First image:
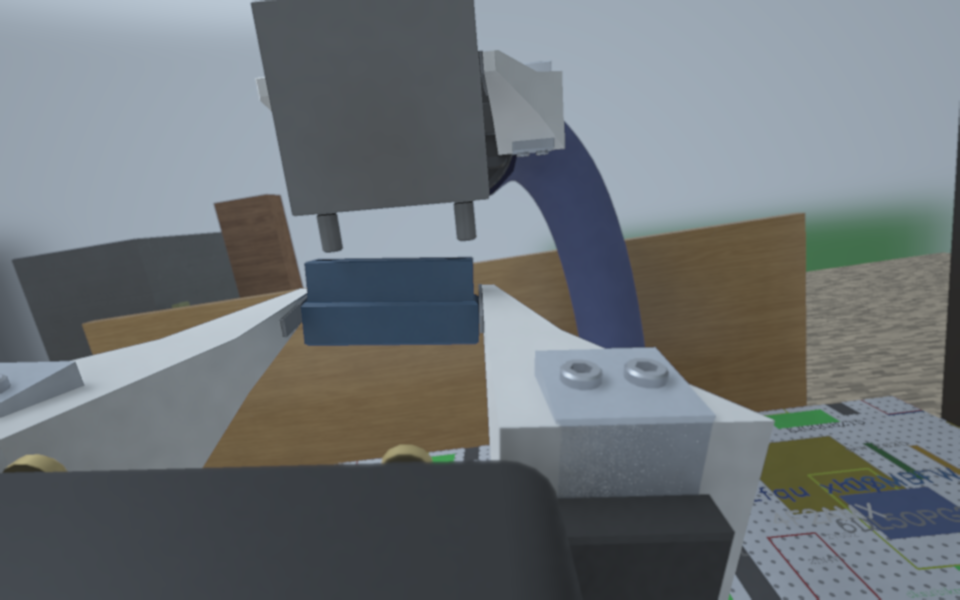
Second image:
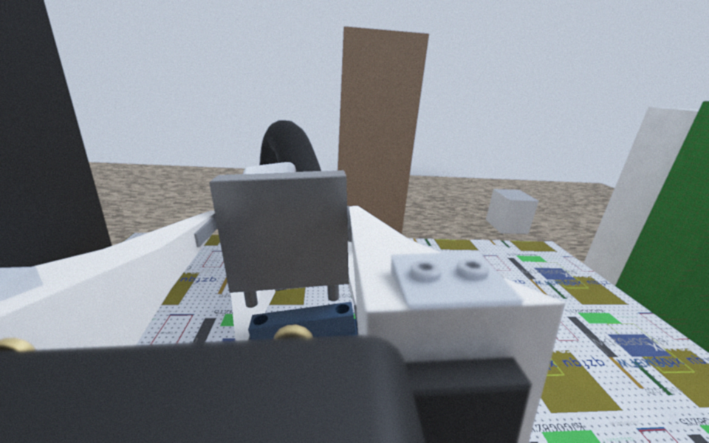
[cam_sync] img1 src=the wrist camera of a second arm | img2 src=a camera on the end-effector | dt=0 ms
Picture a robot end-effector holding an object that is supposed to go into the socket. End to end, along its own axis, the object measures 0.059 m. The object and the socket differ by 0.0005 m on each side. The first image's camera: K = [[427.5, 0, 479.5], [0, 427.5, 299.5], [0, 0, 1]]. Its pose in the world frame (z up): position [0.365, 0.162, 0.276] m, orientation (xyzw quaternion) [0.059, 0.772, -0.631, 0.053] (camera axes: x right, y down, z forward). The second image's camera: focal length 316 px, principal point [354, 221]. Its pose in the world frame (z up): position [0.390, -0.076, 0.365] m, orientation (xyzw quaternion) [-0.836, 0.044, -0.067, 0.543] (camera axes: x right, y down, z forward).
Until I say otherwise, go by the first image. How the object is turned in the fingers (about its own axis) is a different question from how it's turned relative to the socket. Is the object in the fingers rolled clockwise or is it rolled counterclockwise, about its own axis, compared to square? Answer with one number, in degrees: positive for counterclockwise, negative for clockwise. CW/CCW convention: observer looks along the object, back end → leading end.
3.7
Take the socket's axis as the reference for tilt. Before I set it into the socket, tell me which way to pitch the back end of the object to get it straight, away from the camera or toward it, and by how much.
Away from the camera by 2.9°
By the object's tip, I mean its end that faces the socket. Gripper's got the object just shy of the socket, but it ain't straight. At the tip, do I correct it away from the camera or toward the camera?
Toward
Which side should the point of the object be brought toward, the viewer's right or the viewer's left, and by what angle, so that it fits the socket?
The viewer's left, 4.7°
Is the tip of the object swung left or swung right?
It's swung right.
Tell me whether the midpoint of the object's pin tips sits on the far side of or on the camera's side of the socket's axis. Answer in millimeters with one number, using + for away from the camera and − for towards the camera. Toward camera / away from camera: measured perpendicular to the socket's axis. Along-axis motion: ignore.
-5.0
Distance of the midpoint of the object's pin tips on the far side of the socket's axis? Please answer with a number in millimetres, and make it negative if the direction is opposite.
-5.0
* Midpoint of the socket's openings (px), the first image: [391, 259]
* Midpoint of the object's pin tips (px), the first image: [399, 245]
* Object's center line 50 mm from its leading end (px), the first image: [372, 41]
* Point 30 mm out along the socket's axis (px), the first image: [385, 148]
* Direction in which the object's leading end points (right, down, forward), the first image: [0.09, 0.96, 0.26]
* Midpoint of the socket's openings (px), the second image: [301, 314]
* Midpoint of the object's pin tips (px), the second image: [293, 302]
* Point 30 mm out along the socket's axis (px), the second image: [291, 257]
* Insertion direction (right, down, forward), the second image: [0.08, 0.90, 0.42]
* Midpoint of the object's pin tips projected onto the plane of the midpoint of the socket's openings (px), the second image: [294, 308]
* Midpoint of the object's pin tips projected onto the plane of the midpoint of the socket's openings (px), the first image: [400, 260]
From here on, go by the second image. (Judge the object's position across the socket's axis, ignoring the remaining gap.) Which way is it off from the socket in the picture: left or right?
Left
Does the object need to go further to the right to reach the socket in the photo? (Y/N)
Y
